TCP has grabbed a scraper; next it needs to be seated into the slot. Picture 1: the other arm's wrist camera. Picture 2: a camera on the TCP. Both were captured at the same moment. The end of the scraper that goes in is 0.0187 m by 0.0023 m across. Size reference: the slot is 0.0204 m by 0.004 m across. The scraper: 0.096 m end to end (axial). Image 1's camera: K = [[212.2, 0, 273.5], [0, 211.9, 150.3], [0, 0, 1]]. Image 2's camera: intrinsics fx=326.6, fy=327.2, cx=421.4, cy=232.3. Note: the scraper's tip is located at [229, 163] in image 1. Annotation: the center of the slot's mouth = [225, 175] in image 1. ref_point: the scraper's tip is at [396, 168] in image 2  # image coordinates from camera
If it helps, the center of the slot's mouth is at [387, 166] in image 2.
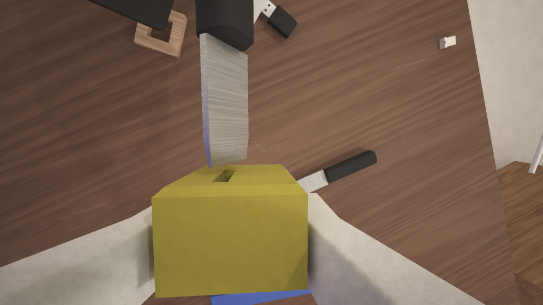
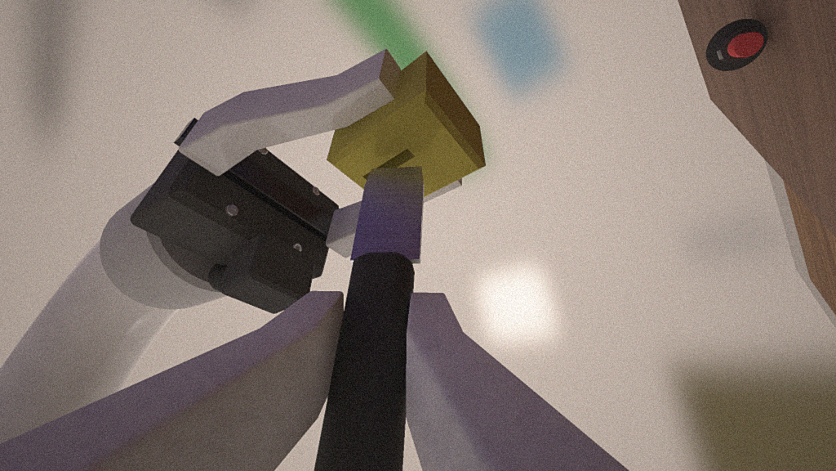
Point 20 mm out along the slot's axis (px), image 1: [224, 107]
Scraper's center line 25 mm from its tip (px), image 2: [389, 230]
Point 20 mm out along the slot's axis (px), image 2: [382, 211]
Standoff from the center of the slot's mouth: 2.9 mm
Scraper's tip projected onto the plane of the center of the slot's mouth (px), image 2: [397, 162]
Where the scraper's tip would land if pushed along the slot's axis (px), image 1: [229, 172]

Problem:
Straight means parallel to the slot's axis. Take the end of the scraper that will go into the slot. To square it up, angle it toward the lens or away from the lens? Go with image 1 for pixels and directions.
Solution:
Toward the lens

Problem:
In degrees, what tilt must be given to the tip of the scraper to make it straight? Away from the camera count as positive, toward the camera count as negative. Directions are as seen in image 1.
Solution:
-2°

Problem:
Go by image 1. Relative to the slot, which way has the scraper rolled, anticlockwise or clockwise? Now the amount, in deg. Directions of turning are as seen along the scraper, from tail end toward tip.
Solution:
31° clockwise

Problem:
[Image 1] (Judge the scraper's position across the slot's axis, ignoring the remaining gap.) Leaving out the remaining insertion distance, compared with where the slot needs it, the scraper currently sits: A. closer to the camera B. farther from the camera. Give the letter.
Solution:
B

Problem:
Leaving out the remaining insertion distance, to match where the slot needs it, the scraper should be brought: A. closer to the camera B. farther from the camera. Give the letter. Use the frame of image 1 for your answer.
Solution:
A

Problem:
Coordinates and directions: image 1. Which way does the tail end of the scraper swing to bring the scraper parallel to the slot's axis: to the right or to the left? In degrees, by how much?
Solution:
0°

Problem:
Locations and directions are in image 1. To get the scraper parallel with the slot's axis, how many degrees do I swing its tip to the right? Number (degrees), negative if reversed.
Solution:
0

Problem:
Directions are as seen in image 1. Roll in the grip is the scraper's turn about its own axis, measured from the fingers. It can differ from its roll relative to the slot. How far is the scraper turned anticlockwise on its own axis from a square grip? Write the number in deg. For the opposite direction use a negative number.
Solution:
6
